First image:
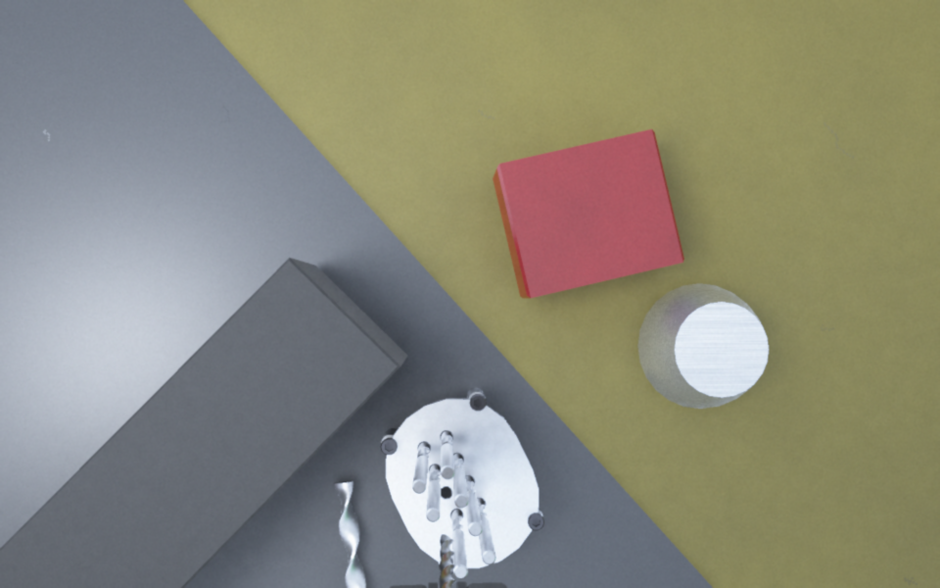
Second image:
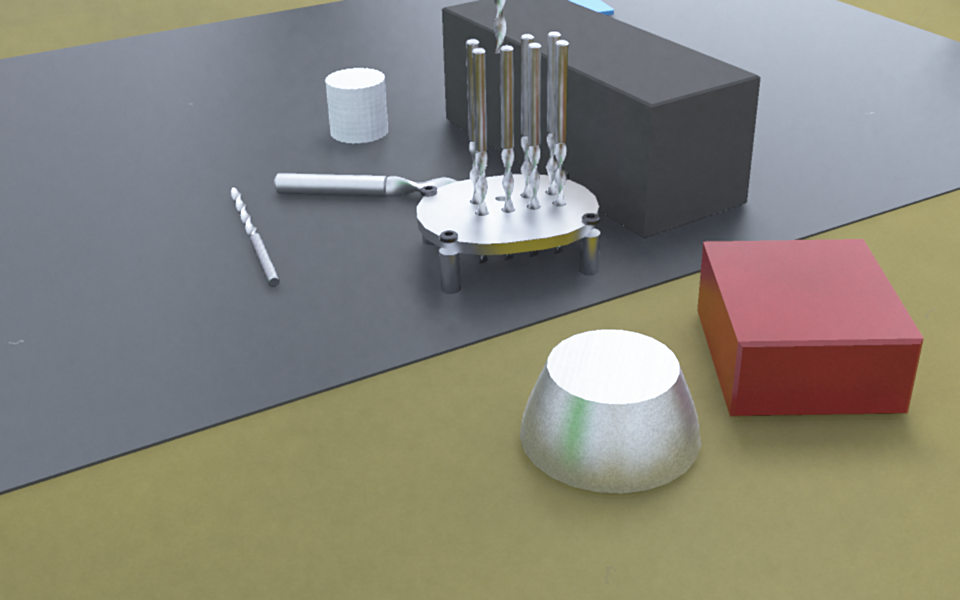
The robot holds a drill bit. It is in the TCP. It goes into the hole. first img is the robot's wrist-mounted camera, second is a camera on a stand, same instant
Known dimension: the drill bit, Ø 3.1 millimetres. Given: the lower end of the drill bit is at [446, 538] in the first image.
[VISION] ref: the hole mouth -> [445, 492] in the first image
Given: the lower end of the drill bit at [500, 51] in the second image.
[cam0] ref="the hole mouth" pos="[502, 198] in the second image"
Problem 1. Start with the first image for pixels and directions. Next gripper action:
It's lined up and straight, so push it straight in.
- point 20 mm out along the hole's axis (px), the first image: [446, 513]
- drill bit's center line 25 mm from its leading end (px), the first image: [447, 581]
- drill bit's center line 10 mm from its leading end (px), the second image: [499, 11]
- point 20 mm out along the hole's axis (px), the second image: [501, 127]
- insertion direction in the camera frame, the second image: [0.02, 0.86, 0.51]
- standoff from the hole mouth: 40.1 mm
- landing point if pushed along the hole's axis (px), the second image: [502, 198]
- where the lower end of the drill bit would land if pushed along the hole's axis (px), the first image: [445, 492]
